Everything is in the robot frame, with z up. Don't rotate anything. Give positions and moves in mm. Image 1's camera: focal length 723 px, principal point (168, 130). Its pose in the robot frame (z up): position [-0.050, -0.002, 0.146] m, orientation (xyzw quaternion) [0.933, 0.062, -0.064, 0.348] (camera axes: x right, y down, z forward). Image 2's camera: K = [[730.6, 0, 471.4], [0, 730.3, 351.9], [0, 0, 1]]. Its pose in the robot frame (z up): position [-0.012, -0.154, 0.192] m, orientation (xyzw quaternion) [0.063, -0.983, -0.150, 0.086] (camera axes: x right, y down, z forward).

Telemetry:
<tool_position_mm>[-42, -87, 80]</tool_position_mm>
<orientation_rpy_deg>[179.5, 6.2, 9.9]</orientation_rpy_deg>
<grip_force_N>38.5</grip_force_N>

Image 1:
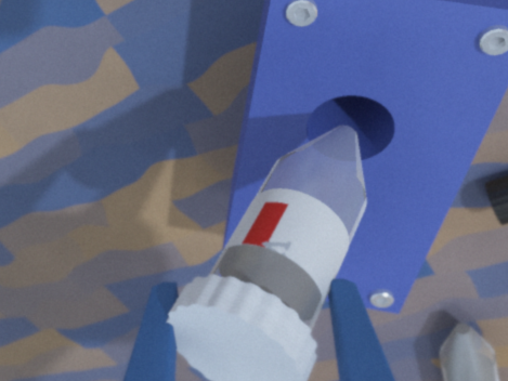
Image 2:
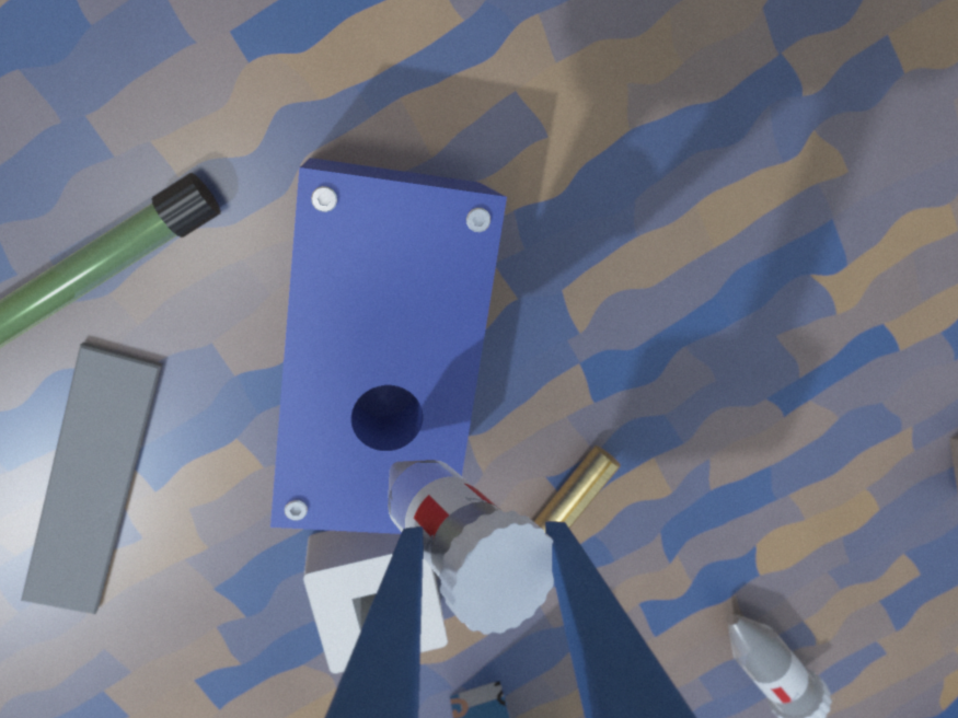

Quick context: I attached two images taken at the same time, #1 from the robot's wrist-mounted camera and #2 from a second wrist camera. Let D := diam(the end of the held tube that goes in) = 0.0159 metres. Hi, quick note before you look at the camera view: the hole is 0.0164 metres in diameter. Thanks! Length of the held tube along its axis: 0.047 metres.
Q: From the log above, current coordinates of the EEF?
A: [-42, -87, 80]

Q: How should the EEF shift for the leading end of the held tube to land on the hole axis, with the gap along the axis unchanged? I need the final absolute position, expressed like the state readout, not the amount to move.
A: [-39, -94, 80]

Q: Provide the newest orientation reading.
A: [179.5, 6.2, 9.9]
